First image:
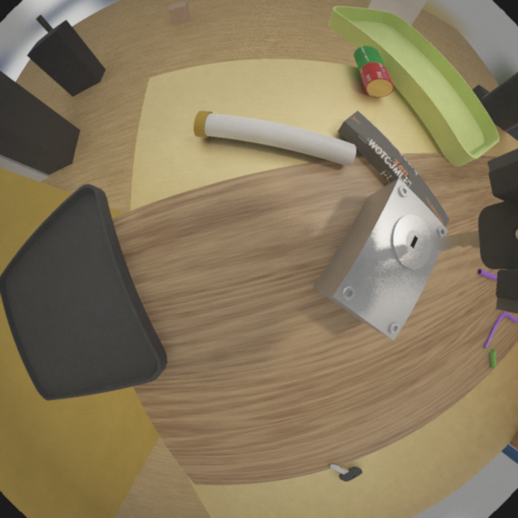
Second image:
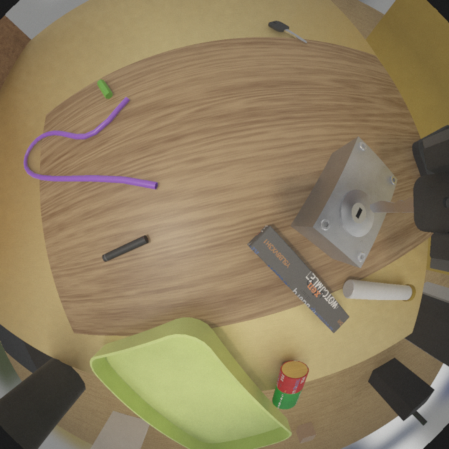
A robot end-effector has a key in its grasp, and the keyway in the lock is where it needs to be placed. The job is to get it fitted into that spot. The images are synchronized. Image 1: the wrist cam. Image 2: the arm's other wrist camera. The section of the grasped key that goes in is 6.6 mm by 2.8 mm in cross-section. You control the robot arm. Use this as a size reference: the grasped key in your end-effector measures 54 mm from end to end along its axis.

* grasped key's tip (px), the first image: [429, 246]
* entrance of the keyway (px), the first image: [414, 241]
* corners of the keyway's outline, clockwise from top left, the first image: [414, 234], [418, 238], [413, 248], [409, 245]
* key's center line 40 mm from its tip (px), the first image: [497, 236]
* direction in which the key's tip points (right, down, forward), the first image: [-0.01, 0.05, 1.00]
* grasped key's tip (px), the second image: [371, 206]
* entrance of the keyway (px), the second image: [359, 213]
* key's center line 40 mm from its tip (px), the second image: [429, 203]
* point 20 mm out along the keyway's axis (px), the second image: [381, 211]
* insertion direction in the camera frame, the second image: [0.01, 0.00, 1.00]
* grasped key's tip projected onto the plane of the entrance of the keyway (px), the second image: [358, 208]
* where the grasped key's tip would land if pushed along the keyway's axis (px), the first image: [414, 247]

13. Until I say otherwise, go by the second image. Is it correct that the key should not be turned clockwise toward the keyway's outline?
No

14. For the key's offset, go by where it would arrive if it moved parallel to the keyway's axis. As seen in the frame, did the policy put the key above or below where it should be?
Above

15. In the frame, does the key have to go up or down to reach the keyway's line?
It has to go down in the frame.
